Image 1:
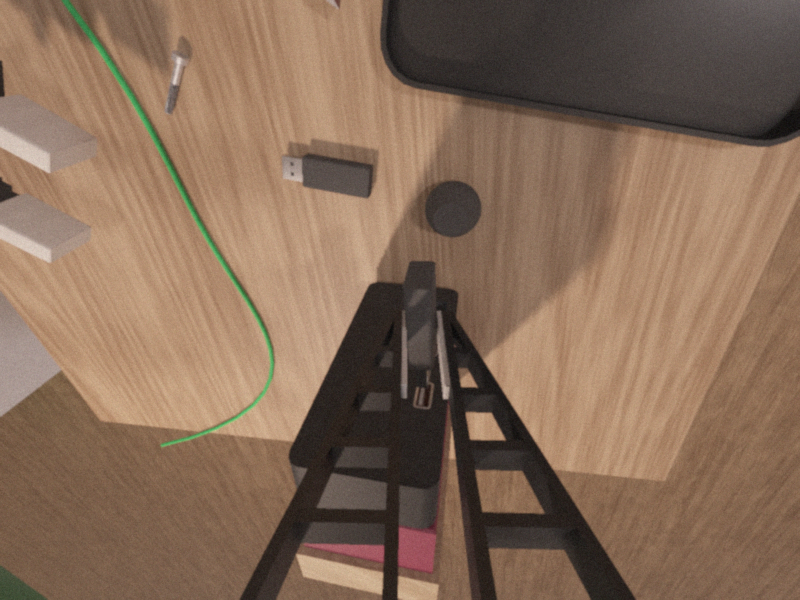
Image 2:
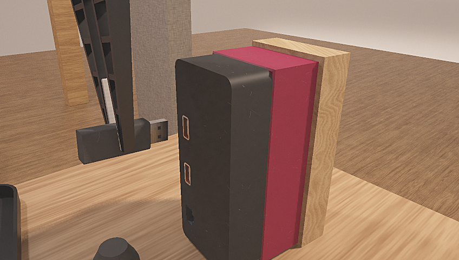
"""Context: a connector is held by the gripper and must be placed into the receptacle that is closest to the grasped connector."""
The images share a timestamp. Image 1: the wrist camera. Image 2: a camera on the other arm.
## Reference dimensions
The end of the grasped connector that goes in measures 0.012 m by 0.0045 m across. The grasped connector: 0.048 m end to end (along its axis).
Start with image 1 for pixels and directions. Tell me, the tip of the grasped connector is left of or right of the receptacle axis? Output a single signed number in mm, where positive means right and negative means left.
-0.2
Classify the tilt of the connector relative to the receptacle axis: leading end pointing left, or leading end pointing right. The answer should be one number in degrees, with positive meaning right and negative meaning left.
+3.4
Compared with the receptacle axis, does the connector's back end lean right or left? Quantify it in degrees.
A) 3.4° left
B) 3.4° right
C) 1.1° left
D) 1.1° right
A
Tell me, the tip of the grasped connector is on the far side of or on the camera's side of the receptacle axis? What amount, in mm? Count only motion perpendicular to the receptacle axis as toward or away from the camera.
2.2 mm to the camera's side
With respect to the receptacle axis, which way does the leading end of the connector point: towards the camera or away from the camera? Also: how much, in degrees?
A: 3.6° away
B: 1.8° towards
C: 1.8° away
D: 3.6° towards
A
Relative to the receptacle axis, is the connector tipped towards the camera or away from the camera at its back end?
towards
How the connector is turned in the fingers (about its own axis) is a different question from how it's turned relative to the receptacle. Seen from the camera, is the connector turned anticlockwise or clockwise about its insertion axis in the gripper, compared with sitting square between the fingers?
Clockwise
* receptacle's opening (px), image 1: (423, 394)
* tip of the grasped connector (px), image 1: (424, 376)
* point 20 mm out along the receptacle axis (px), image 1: (425, 358)
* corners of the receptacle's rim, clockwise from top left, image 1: (419, 382), (431, 384), (428, 407), (415, 405)
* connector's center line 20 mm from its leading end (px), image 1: (422, 338)
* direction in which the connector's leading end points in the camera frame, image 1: [0.07, 0.80, 0.59]
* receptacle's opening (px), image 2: (185, 127)
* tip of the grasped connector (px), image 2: (166, 129)
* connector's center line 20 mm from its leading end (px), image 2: (133, 136)
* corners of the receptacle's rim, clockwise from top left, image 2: (183, 116), (187, 119), (188, 139), (183, 136)
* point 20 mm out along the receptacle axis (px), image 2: (154, 135)
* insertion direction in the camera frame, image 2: [0.80, -0.23, 0.55]
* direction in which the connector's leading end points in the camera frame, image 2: [0.77, -0.18, 0.62]
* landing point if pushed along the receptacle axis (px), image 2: (185, 124)
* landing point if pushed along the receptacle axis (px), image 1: (423, 398)
